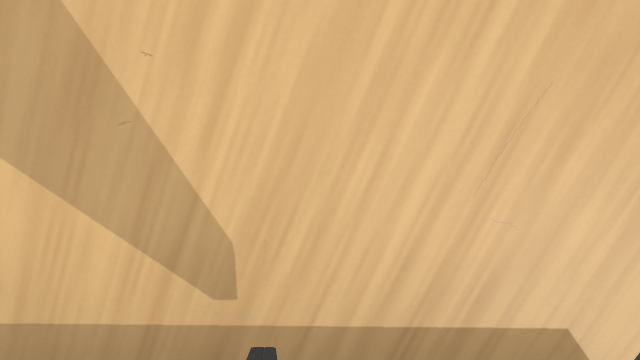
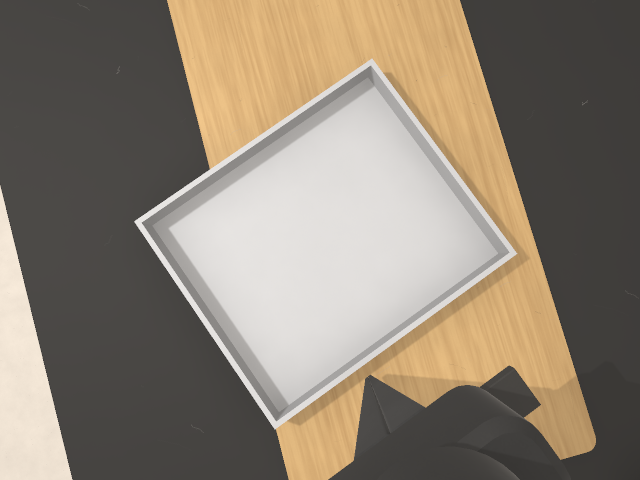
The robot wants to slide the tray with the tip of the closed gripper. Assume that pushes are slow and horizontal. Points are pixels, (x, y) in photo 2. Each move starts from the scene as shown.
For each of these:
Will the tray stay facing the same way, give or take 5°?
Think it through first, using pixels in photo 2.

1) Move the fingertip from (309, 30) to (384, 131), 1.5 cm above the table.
Center of mass: (324, 239)
Looking along the push, its line passes 8.5 cm left of the center of mass.
Pushing on the left turns it clockwise.
Answer: No

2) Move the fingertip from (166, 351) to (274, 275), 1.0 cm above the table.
Center of mass: (324, 239)
The line of the push goes through the center of mass.
That leaves almost no lever to turn it.
Answer: Yes

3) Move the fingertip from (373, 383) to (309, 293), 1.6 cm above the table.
Center of mass: (324, 239)
Looking along the push, its line passes 3.3 cm left of the center of mass.
Pushing on the left turns it clockwise.
Answer: No

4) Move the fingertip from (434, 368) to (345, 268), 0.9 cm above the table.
Center of mass: (324, 239)
Looking along the push, its line passes 0.4 cm left of the center of mass.
That leaves almost no lever to turn it.
Answer: Yes

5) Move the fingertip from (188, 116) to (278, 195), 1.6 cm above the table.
Center of mass: (324, 239)
Looking along the push, its line passes 0.1 cm left of the center of mass.
That leaves almost no lever to turn it.
Answer: Yes

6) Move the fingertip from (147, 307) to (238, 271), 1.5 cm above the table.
Center of mass: (324, 239)
The line of the push goes through the center of mass.
That leaves almost no lever to turn it.
Answer: Yes

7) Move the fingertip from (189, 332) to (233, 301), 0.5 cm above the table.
Center of mass: (324, 239)
Looking along the push, its line passes 0.1 cm left of the center of mass.
That leaves almost no lever to turn it.
Answer: Yes
